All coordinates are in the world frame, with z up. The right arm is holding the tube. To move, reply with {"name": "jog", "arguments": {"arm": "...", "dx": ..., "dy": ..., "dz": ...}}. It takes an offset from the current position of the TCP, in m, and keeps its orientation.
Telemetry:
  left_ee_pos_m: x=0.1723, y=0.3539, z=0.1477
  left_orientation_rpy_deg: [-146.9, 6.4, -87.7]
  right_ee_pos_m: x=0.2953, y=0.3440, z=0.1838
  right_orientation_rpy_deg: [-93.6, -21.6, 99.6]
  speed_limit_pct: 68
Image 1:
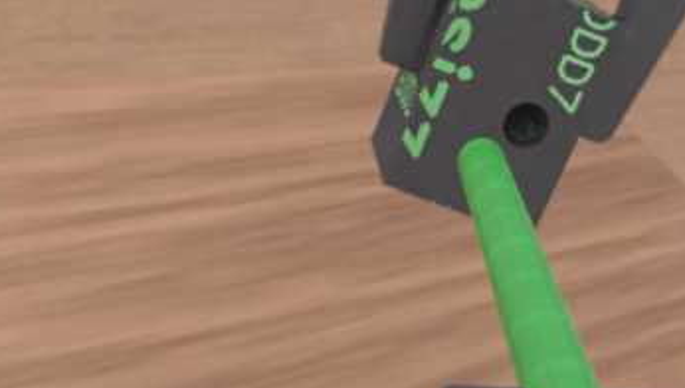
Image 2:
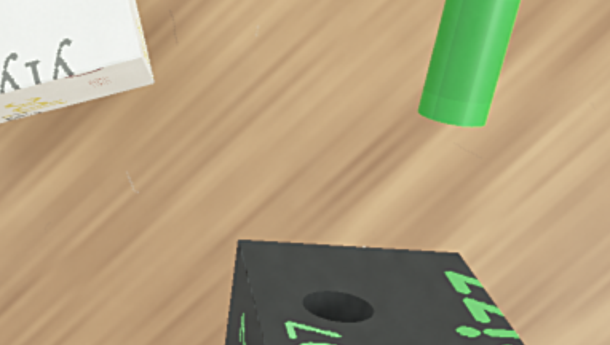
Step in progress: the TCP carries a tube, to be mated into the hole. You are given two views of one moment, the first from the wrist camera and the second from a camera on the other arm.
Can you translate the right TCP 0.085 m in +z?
{"name": "jog", "arguments": {"arm": "right", "dx": 0.0000, "dy": 0.0000, "dz": 0.0850}}
